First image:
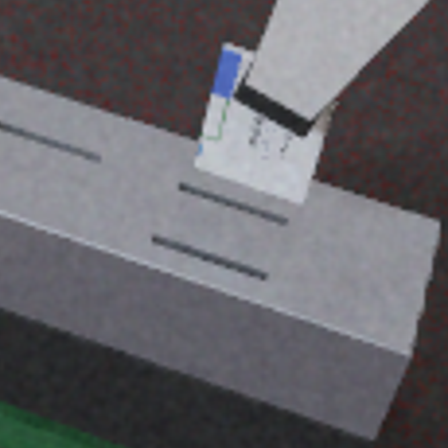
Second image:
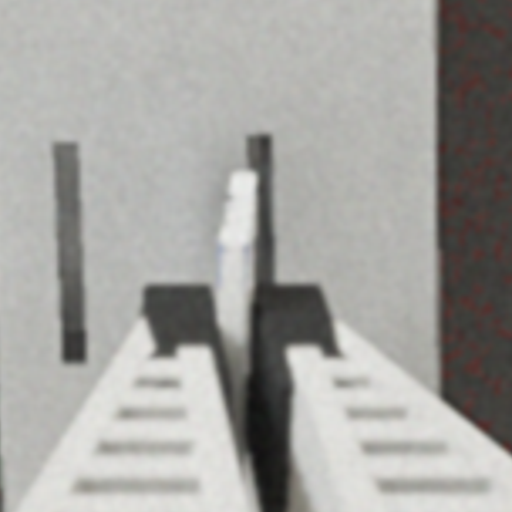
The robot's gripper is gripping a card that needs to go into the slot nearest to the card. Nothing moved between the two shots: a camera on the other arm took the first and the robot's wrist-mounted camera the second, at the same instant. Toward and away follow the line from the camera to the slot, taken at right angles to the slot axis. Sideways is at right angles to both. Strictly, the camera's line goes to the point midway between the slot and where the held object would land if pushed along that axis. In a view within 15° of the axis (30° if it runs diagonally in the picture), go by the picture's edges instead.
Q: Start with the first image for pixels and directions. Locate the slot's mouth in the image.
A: (232, 203)

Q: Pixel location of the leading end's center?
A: (248, 183)

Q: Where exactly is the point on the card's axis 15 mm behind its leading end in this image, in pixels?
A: (264, 130)

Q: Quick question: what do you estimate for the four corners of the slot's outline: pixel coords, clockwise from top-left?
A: (179, 181), (288, 218), (286, 225), (175, 188)

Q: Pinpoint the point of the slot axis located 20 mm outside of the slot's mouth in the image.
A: (256, 128)

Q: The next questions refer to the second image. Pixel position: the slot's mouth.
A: (262, 247)

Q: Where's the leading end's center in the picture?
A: (242, 288)

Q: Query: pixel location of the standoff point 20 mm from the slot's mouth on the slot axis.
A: (287, 296)

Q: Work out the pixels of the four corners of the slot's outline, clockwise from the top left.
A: (246, 134), (273, 133), (277, 357), (251, 358)

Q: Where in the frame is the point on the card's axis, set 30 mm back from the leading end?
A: (232, 376)

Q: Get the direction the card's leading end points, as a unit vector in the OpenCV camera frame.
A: [0.14, -0.13, 0.98]

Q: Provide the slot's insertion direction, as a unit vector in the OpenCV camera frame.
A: [0.01, -0.15, 0.99]

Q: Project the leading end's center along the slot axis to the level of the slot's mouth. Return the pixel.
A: (233, 268)

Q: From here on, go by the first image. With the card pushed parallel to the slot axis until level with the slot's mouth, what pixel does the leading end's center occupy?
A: (238, 214)

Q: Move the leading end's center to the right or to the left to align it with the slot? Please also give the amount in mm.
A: left, 2.1 mm

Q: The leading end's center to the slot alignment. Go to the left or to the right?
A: left

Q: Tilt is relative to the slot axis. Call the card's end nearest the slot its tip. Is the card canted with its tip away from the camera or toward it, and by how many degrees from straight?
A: Tip away from the camera, 8°

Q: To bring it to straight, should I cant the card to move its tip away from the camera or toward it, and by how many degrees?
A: Tip toward the camera, 8°

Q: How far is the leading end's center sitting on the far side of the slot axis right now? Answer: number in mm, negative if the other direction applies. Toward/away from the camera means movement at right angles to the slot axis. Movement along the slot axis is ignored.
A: -3.2

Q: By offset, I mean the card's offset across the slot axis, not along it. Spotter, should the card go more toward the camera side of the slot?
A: No
